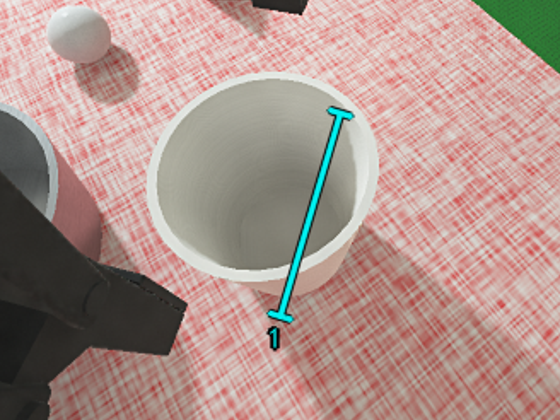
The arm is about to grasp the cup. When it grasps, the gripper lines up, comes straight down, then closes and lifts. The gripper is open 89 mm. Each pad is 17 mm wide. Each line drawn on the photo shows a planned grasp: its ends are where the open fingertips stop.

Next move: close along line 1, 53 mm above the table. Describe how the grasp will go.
It's held firmly, and lifts cleanly.
